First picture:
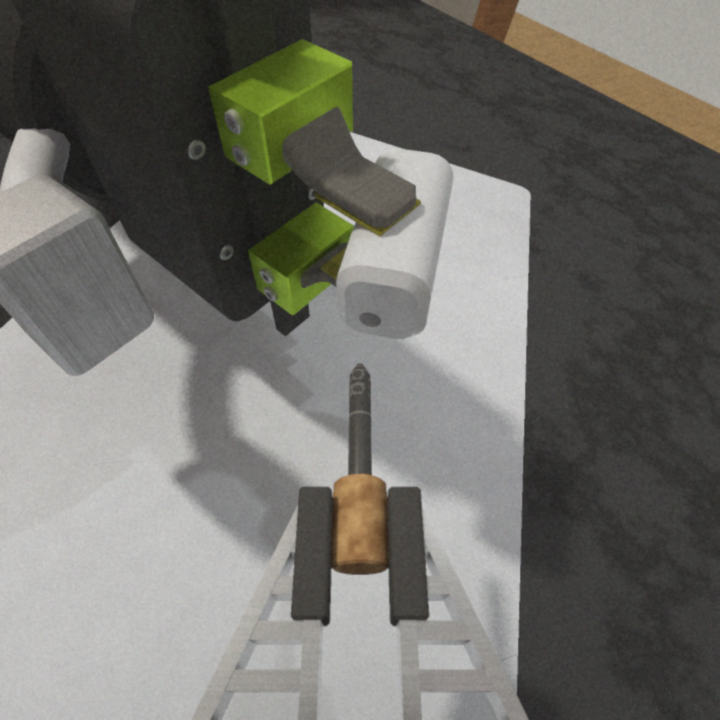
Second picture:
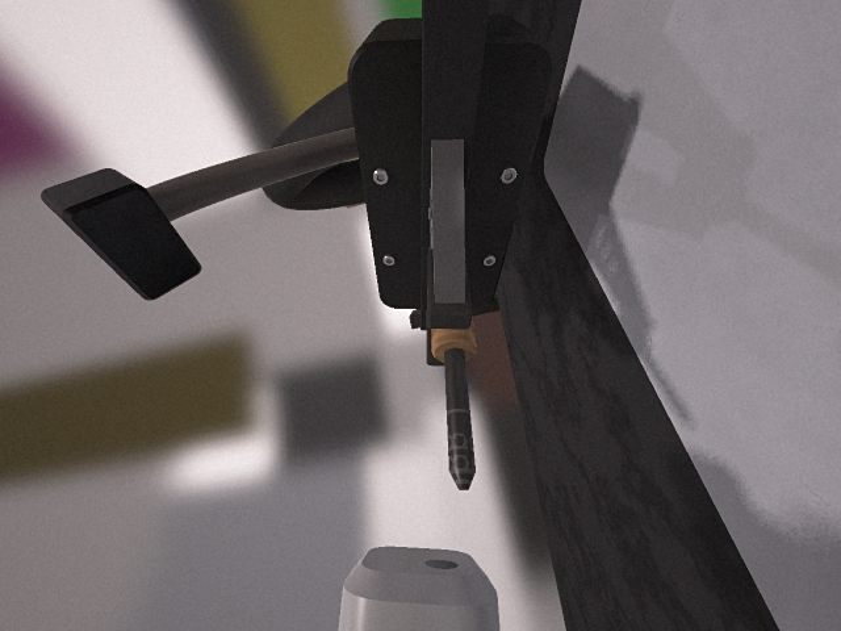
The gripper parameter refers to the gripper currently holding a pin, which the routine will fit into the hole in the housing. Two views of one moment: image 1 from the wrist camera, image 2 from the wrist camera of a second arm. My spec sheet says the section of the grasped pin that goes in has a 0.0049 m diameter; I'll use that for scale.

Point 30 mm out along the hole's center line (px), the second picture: [439, 379]
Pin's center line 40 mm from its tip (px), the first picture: [360, 543]
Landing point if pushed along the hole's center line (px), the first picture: [369, 330]
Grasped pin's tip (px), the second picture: [463, 489]
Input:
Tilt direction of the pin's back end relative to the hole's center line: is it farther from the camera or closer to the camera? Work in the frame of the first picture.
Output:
Closer
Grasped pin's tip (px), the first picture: [360, 365]
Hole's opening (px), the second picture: [441, 564]
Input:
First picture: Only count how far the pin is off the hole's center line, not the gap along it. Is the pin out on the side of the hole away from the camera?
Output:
Yes
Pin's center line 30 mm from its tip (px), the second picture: [453, 347]
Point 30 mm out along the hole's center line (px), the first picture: [339, 432]
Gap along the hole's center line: 11 mm
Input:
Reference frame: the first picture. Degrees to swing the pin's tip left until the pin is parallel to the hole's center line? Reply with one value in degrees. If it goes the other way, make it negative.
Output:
-12
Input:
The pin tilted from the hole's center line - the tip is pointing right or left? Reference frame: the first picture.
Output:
Left
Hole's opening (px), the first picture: [370, 319]
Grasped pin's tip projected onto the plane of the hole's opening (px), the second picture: [466, 565]
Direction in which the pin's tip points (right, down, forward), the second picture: [-0.04, 0.76, -0.65]
